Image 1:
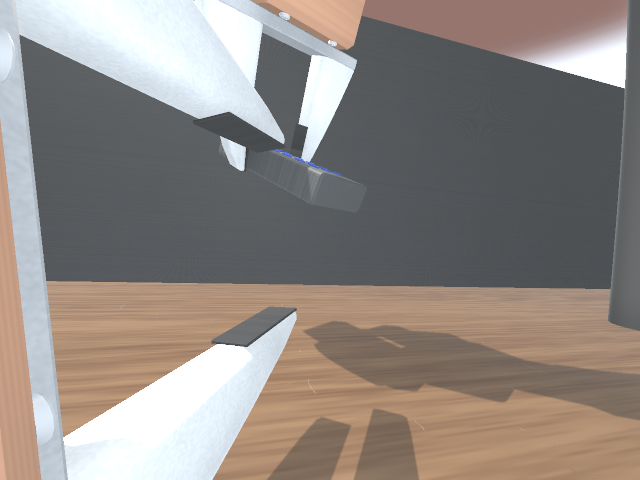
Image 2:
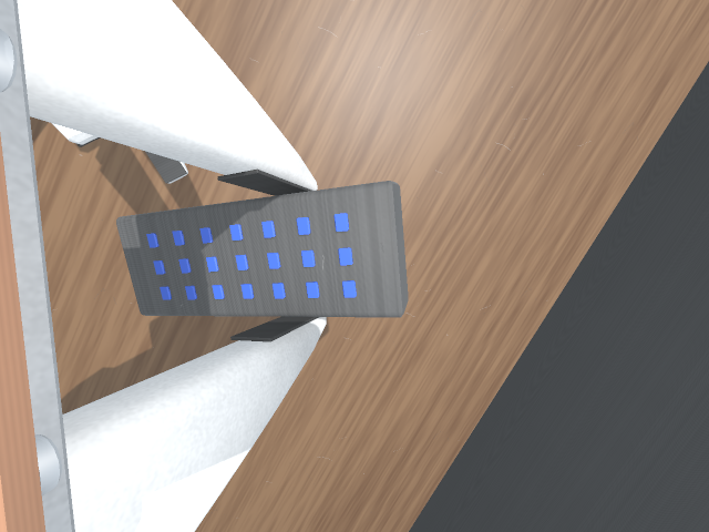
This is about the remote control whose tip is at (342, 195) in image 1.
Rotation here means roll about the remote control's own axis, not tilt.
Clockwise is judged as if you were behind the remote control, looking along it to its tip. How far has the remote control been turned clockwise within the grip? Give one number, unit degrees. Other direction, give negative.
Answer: -9
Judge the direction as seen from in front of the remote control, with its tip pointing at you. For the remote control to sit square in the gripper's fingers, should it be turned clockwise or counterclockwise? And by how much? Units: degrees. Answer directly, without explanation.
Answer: counterclockwise, 9°
